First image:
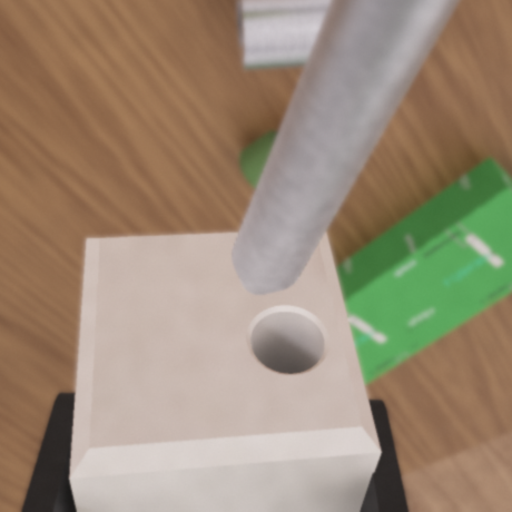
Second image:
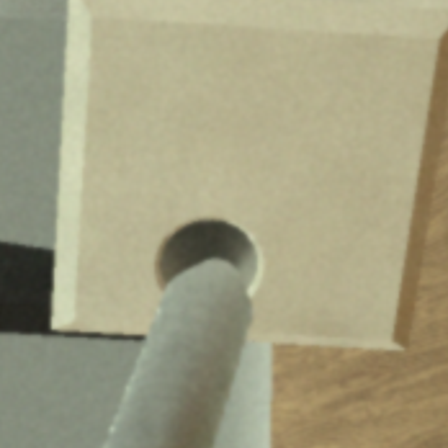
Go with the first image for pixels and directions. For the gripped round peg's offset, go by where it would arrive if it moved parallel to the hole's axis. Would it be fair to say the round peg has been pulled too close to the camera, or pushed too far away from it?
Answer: pulled

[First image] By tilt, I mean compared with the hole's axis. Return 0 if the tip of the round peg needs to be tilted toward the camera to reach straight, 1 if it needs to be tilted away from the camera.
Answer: 0

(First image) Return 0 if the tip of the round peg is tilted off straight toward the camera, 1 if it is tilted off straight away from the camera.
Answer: 1

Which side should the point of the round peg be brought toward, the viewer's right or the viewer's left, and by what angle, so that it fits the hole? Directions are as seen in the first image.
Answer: The viewer's right, 10.6°

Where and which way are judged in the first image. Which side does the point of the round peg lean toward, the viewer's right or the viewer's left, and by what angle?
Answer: The viewer's left, 10.6°

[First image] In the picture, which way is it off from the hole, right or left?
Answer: left

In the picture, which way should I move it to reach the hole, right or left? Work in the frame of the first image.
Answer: right
